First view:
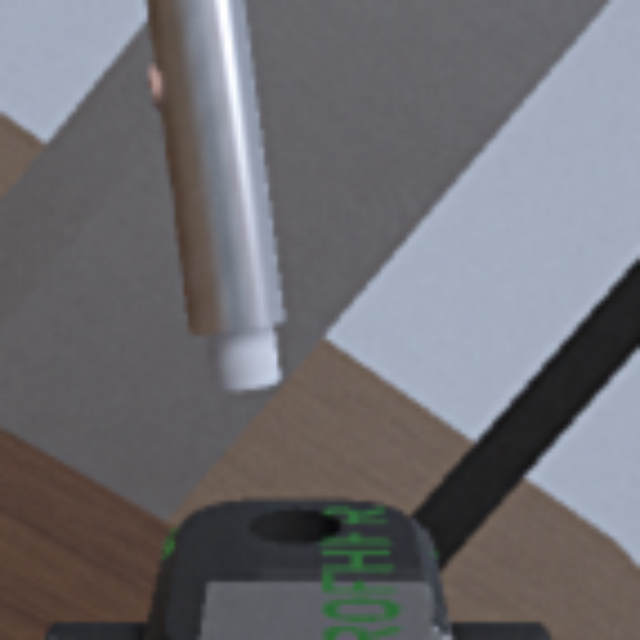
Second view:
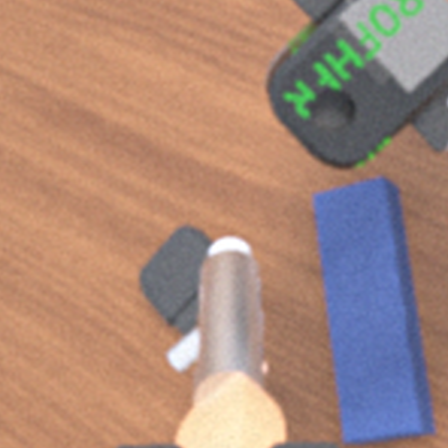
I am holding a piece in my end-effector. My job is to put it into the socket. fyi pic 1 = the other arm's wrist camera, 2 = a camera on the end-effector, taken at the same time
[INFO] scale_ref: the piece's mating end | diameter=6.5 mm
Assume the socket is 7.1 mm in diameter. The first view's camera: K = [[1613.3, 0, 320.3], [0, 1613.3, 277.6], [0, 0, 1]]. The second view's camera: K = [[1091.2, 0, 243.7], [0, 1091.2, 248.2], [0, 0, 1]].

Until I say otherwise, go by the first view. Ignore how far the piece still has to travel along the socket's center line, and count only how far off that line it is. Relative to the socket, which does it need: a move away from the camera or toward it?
toward
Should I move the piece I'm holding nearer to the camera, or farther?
I should move it nearer.
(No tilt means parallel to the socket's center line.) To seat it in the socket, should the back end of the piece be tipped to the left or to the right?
right
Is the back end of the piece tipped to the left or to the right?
left
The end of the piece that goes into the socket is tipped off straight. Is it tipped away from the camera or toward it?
toward
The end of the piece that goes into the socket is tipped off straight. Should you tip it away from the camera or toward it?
away
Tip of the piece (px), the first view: (244, 385)
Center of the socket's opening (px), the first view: (295, 526)
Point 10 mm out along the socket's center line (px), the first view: (296, 399)
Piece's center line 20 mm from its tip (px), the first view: (216, 167)
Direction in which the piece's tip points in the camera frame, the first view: [0.12, 0.99, 0.09]
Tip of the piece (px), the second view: (230, 256)
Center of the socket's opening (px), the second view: (332, 111)
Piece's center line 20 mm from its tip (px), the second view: (230, 323)
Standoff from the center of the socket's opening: 3.1 mm
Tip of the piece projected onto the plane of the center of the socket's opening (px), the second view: (230, 251)
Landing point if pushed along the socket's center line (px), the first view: (244, 417)
